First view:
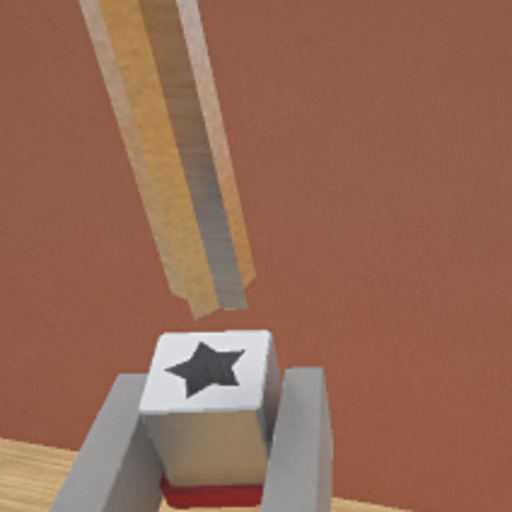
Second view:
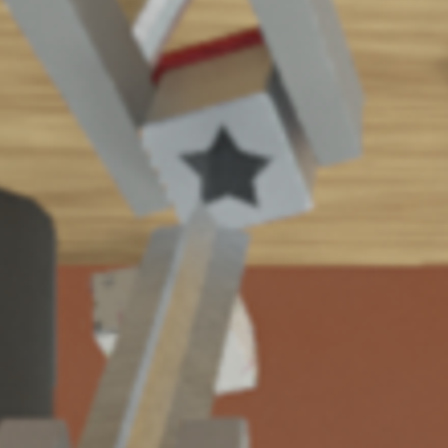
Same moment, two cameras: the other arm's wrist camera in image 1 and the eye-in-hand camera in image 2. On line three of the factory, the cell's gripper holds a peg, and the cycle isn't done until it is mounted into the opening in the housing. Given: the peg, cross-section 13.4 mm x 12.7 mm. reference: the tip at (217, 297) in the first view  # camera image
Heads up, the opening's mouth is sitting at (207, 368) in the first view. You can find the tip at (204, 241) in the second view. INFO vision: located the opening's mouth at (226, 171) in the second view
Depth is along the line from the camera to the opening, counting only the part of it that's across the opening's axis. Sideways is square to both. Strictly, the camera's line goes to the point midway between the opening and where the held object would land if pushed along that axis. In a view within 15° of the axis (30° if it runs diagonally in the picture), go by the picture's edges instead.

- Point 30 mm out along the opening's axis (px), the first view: (160, 212)
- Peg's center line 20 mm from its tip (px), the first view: (187, 185)
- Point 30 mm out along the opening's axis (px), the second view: (196, 279)
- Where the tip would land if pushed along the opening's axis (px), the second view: (215, 202)
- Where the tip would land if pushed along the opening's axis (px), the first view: (231, 351)
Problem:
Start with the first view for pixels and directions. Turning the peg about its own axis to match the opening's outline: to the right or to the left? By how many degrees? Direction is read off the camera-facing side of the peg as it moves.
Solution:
1.5° right
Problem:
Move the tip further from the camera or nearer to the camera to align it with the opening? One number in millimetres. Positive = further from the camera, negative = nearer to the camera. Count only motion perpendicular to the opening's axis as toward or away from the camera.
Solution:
-3
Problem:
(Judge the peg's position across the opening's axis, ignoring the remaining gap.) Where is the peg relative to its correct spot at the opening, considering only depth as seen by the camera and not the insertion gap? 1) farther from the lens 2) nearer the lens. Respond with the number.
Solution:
1
